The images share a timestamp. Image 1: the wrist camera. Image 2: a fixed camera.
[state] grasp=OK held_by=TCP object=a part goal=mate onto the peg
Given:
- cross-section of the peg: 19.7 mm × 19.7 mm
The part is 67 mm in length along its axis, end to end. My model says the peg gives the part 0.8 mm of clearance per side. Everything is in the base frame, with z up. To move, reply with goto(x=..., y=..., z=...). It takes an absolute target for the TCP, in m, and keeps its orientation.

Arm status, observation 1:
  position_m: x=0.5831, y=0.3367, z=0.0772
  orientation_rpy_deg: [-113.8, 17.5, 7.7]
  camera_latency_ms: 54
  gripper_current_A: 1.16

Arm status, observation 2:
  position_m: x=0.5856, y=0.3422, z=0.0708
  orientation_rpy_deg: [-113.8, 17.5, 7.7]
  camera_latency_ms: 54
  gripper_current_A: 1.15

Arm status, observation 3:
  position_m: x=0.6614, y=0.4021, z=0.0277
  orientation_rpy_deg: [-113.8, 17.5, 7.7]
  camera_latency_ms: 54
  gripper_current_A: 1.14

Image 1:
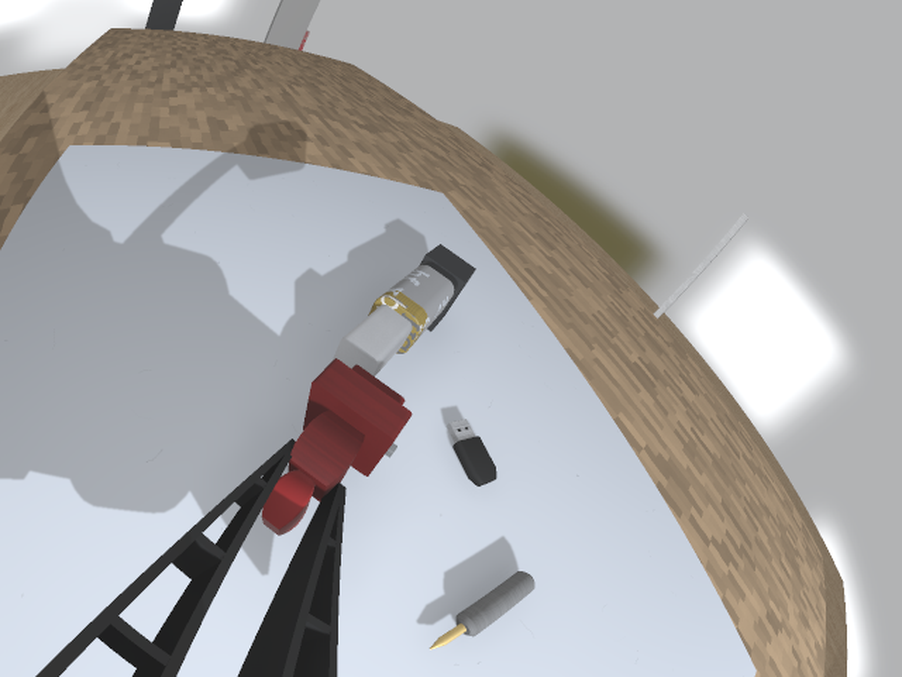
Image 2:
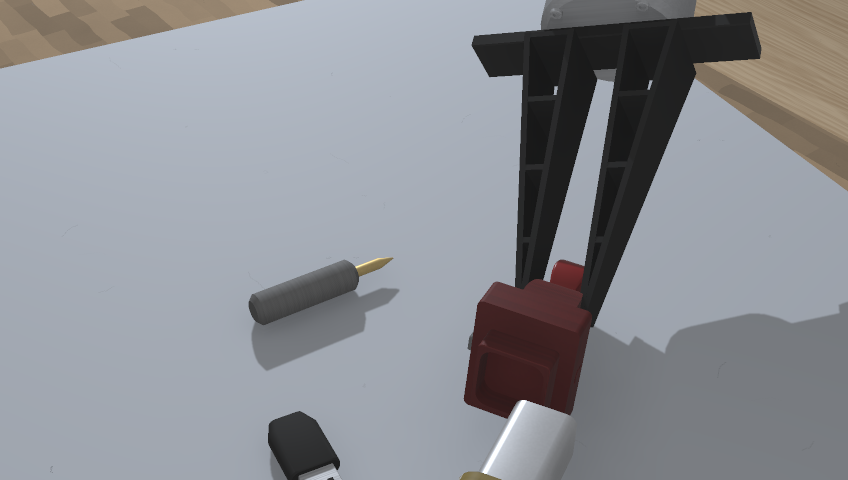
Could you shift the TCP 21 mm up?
goto(x=0.6614, y=0.4021, z=0.0487)
